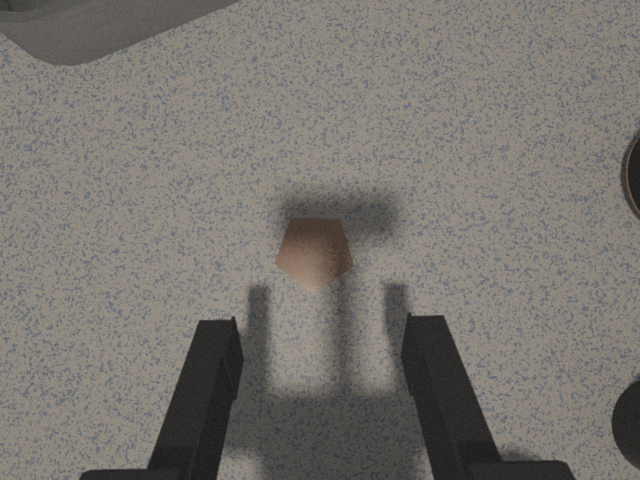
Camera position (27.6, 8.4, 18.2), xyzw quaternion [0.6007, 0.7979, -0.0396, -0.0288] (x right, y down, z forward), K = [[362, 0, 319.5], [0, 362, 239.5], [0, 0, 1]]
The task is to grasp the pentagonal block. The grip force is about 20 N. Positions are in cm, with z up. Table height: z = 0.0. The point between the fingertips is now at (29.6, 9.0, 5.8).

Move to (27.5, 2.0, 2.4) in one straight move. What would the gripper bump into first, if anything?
The pentagonal block

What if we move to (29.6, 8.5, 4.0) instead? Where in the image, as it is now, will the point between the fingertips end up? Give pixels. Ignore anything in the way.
(308, 324)

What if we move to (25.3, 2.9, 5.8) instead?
(186, 168)

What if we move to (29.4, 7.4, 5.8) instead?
(276, 317)

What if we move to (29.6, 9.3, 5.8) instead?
(328, 338)

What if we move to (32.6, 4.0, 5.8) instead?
(151, 384)

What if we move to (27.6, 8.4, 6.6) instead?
(319, 274)
